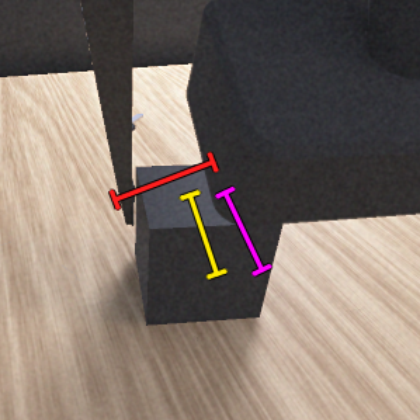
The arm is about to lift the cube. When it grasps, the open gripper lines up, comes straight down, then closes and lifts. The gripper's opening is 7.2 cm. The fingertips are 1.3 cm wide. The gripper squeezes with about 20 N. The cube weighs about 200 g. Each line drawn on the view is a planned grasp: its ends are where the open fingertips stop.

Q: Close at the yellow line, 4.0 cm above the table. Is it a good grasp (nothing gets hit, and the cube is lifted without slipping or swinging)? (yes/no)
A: yes
